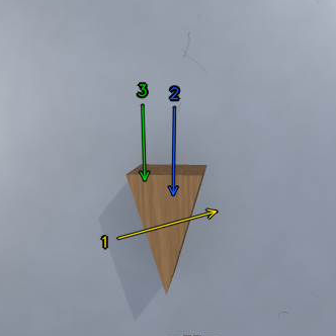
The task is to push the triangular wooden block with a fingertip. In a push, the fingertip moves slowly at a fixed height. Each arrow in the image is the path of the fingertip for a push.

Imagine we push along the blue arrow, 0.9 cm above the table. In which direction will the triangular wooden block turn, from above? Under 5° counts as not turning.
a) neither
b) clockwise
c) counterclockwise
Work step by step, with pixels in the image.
The push goes from [174, 107] to [173, 194].
In the image, it goes mostly down.
The center of mass is at [170, 208]. Projected to the push's height, it's at [172, 203].
The push's line passes through the center of mass.
Pushing down, through the center of mass, slides it with almost no turn.
Answer: a
